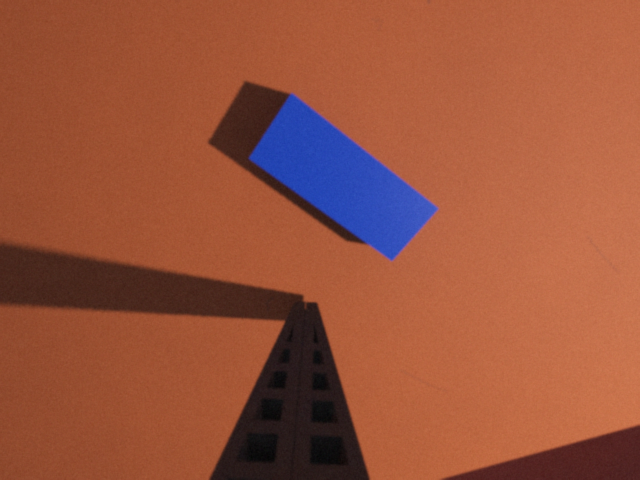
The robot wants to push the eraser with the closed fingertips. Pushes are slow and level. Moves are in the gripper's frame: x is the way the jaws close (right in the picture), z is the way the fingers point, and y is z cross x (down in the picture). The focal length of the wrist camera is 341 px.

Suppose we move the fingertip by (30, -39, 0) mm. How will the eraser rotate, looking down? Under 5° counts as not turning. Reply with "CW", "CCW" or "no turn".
CCW
